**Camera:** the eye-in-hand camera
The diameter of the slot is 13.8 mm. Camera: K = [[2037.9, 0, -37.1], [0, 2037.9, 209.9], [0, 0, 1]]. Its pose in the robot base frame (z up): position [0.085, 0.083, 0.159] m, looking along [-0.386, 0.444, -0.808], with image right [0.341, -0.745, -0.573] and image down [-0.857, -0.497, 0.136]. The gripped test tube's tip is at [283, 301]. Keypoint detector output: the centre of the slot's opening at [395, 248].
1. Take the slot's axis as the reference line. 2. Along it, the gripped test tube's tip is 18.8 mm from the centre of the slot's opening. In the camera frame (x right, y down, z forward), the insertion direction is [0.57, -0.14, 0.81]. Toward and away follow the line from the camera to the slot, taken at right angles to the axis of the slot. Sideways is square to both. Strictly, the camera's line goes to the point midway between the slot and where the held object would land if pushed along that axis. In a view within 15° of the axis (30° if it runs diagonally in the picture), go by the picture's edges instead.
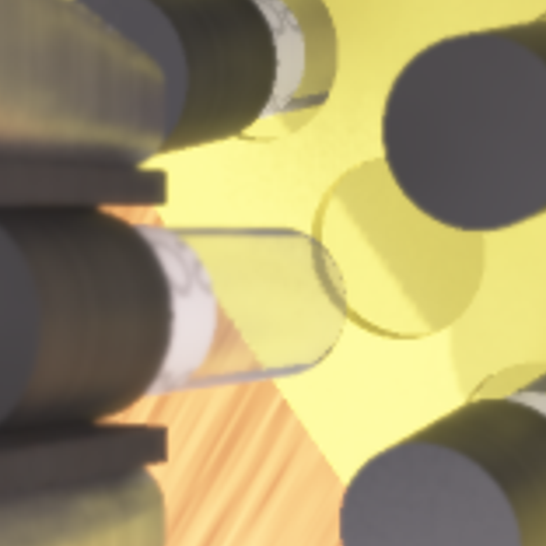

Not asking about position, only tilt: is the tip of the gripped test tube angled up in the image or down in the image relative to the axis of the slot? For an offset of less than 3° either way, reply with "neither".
down
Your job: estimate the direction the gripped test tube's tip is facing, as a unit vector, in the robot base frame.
[-0.12, -0.08, -0.99]
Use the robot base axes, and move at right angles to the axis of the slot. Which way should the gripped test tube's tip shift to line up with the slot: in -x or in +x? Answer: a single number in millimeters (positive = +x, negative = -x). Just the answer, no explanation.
0.6
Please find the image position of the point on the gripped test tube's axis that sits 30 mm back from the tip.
[34, 316]
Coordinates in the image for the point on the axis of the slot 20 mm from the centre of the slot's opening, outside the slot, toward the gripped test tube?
[274, 294]
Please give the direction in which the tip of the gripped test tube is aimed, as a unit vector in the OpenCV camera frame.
[0.58, 0.01, 0.81]
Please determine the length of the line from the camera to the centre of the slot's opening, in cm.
15.4 cm
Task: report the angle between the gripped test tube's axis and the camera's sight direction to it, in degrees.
27°
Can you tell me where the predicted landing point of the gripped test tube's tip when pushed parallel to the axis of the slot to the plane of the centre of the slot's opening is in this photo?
[396, 257]
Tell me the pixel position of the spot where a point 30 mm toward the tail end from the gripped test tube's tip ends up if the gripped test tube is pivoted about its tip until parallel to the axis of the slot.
[39, 395]
